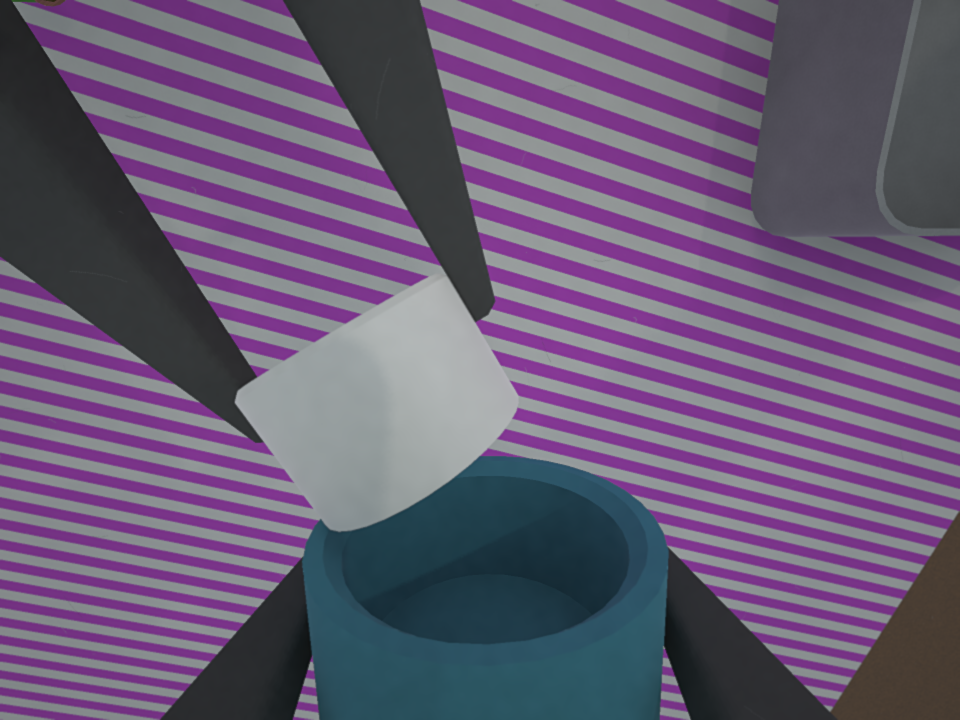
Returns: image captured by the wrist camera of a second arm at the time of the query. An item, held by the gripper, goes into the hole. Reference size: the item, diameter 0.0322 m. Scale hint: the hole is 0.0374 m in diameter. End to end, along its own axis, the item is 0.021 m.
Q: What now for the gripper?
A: Tilt the item's back end 29° right, pivoting on its leading end. Move the item 8 mm right and 7 mm to the near side. Then push it straight in.

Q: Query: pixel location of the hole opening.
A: (484, 521)

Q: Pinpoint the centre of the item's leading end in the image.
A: (422, 449)

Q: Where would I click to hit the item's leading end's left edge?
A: (329, 504)

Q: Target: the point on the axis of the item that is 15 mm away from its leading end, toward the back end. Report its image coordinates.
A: (365, 363)

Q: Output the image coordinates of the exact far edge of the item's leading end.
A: (426, 417)

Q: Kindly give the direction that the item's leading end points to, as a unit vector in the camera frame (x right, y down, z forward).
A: [0.50, 0.84, 0.19]

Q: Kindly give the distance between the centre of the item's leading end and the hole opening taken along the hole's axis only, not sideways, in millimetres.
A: 8

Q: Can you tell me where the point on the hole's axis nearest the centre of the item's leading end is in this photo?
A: (482, 465)

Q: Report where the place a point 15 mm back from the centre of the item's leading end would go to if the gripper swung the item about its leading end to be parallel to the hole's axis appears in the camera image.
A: (417, 348)

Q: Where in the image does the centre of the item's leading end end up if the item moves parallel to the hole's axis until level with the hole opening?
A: (425, 499)
